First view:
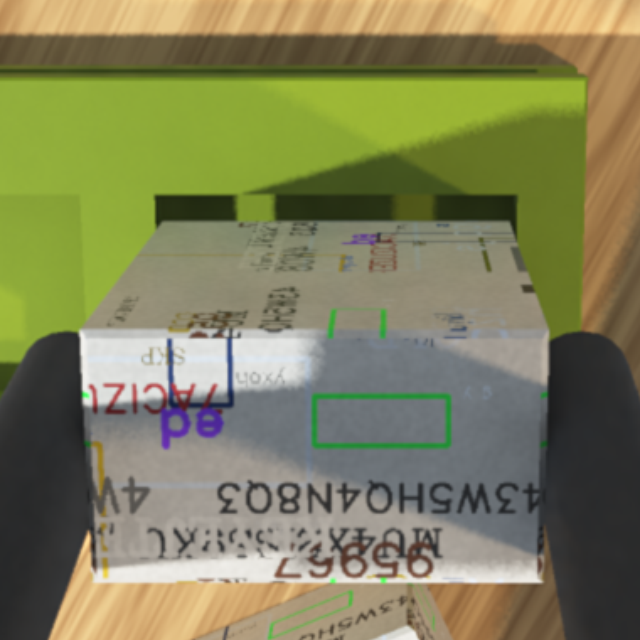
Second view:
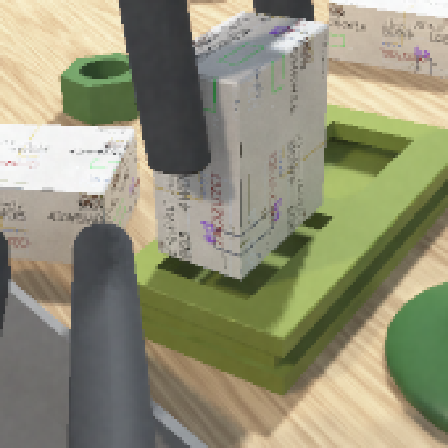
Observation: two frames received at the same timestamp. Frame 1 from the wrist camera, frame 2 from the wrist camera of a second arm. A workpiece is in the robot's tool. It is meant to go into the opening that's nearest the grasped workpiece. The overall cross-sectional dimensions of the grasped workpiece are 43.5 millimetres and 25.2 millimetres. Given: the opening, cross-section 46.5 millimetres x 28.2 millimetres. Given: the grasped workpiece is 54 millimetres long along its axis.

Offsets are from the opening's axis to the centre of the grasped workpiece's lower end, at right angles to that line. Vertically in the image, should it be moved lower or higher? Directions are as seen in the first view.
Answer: Higher

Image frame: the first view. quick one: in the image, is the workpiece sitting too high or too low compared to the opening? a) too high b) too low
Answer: b

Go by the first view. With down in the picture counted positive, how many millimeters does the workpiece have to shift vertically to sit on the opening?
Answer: -1 mm
